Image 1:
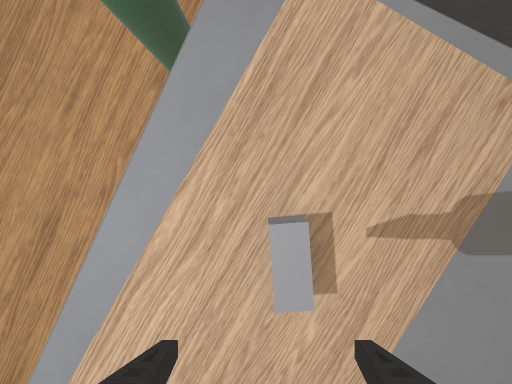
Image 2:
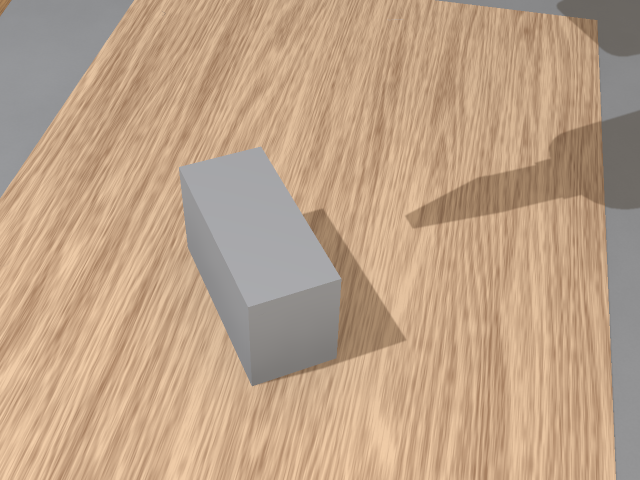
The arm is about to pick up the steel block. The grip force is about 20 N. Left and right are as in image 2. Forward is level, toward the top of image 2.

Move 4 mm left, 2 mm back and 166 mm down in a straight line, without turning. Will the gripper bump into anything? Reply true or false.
true
